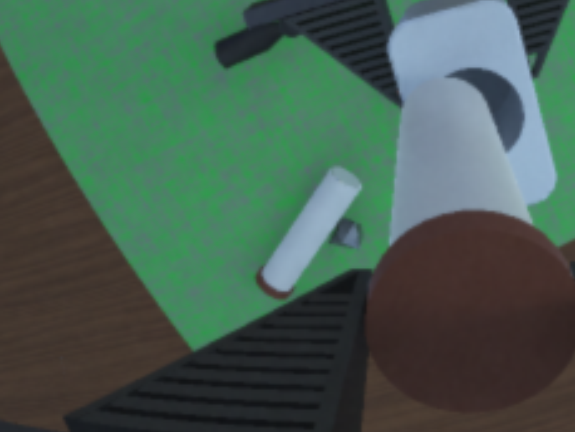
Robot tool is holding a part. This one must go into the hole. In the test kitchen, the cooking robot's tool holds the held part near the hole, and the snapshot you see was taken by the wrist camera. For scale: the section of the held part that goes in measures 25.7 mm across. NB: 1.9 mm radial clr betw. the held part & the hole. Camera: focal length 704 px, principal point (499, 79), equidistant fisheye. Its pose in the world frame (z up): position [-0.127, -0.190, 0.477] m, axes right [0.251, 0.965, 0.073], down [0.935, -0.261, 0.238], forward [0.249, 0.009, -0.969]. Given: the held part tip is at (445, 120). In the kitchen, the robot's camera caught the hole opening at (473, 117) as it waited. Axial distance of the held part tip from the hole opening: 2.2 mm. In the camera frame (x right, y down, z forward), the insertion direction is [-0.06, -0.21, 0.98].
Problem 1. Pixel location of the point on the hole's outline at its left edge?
(423, 118)
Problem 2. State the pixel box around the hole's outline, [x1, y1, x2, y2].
[423, 68, 523, 165]
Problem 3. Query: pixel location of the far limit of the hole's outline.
(474, 165)
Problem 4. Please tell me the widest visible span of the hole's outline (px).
101
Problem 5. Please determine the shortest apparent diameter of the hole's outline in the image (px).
97
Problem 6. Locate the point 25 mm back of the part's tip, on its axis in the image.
(448, 146)
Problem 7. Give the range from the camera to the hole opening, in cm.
20.4 cm
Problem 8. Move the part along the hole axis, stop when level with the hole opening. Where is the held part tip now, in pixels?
(445, 118)
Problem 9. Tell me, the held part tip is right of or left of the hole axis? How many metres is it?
0.0083 m left
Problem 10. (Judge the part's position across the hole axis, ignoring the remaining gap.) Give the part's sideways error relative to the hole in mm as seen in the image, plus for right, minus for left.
-8.3 mm
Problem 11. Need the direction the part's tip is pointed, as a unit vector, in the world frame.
[0.02, -0.04, -1.00]
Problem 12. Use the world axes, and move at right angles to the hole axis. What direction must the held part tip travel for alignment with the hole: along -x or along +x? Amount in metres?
0.0020 m +x
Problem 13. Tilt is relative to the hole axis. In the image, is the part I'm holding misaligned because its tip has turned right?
No
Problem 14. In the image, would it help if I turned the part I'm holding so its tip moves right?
Yes
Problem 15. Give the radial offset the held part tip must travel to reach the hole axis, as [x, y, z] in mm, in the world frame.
[2.0, 8.0, 0.1]
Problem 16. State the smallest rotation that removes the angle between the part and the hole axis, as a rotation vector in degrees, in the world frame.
[3, -1, 0]
